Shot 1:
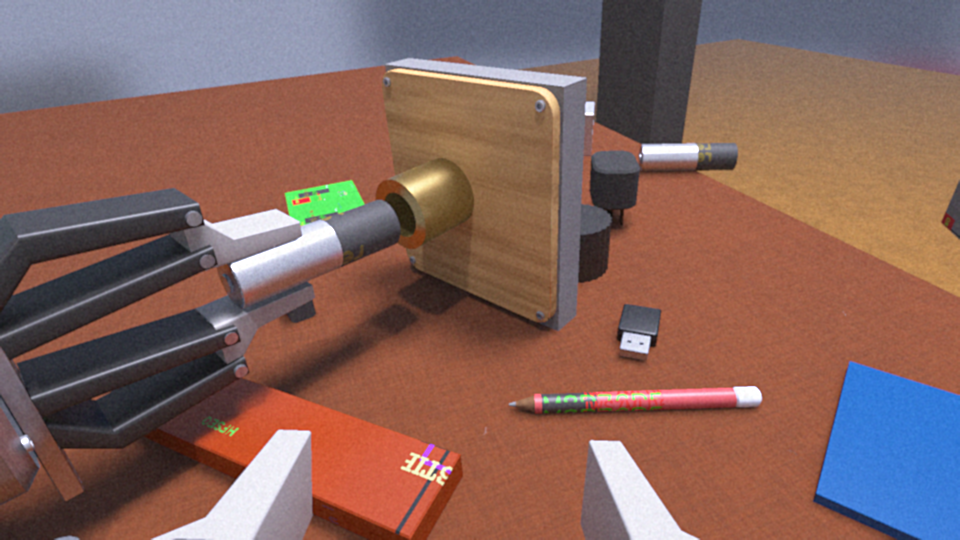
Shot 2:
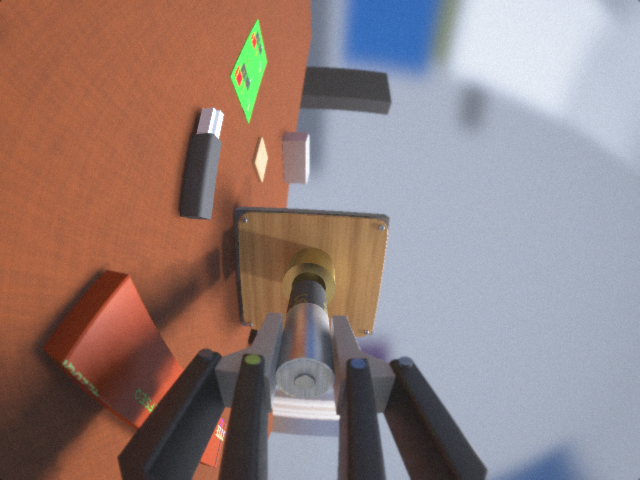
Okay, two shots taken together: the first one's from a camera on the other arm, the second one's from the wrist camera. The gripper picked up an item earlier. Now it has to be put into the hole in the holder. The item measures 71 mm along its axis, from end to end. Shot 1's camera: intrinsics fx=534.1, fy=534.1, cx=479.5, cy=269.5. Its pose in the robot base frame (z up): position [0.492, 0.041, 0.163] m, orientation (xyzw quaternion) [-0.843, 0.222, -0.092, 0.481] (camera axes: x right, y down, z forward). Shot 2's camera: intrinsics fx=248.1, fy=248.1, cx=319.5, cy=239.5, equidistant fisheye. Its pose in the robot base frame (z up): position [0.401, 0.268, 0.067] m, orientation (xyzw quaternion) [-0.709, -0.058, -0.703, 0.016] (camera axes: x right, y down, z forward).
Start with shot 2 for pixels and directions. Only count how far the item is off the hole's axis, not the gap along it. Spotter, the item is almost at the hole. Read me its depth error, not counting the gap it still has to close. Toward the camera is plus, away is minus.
-1.0 mm
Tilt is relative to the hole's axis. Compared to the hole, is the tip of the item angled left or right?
Left.
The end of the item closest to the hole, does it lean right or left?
It leans left.
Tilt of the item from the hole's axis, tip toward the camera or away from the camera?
Away
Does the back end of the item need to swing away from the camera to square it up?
Yes
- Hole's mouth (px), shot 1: (399, 215)
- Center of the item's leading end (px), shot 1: (386, 222)
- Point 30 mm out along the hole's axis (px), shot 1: (345, 241)
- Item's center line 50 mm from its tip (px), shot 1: (280, 262)
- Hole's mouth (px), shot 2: (308, 288)
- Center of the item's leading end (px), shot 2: (307, 296)
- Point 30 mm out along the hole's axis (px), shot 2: (304, 313)
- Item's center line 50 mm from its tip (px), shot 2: (305, 347)
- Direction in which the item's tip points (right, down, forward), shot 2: [-0.03, -0.22, 0.98]
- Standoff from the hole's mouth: 8.9 mm
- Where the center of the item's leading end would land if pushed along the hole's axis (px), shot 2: (308, 289)
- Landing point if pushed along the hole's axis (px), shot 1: (401, 215)
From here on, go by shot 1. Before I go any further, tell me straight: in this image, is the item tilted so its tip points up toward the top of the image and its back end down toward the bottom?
No
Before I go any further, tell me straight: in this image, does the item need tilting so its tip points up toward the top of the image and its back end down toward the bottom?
Yes
